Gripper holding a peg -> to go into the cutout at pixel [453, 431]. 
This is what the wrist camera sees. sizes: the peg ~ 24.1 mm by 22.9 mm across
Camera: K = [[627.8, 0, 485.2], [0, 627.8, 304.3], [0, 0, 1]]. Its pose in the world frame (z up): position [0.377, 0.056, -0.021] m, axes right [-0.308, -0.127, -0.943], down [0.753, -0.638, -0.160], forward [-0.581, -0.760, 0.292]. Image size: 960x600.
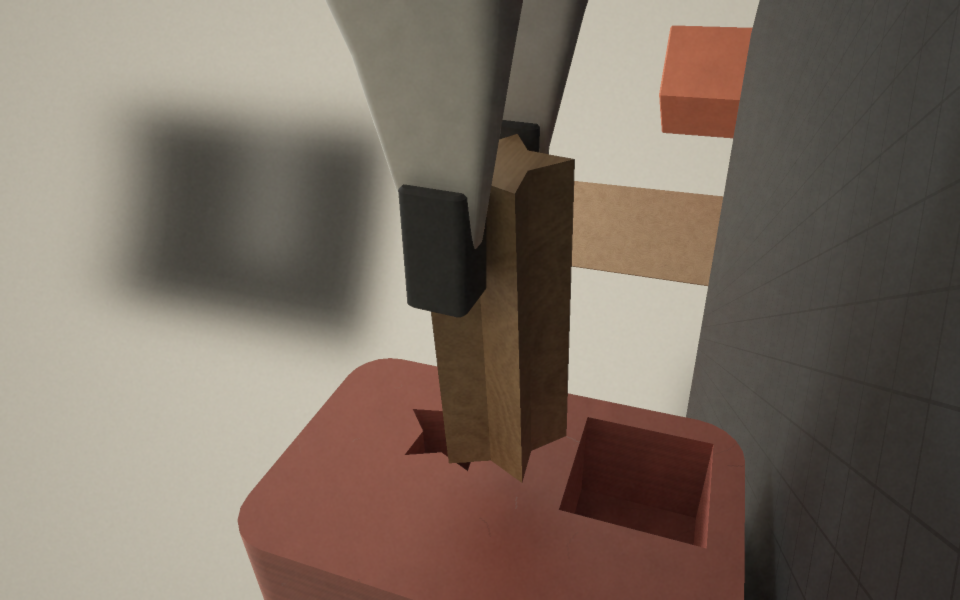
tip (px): (503, 435)
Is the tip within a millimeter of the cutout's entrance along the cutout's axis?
no
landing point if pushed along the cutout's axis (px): (503, 484)
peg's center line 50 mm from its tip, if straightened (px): (500, 205)
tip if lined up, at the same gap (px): (449, 383)
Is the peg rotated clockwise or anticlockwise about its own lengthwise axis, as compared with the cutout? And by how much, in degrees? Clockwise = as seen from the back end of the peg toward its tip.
clockwise, 2 deg
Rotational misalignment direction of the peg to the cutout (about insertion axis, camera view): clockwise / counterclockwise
clockwise
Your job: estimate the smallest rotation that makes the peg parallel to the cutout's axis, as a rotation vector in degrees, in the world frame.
[-1, 0, 2]
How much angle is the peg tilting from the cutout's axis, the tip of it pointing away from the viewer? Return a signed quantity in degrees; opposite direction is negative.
1
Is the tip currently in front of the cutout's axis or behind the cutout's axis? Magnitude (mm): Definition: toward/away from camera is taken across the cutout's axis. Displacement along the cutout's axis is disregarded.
in front, 16.9 mm
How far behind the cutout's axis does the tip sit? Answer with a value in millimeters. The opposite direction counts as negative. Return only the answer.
-16.9
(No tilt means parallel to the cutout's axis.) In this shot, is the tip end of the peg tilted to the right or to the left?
It's tilted to the right.
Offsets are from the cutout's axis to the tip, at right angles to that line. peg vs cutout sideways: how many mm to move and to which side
10.8 mm, left
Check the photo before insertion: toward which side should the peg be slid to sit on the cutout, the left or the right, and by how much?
The left, 10.8 mm
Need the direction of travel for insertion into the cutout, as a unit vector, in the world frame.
[0.31, -0.95, 0.00]
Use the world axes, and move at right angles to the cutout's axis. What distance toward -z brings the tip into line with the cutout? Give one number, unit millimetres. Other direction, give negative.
-16.3
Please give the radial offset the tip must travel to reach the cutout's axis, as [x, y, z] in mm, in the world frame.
[-11.1, -3.6, 16.3]
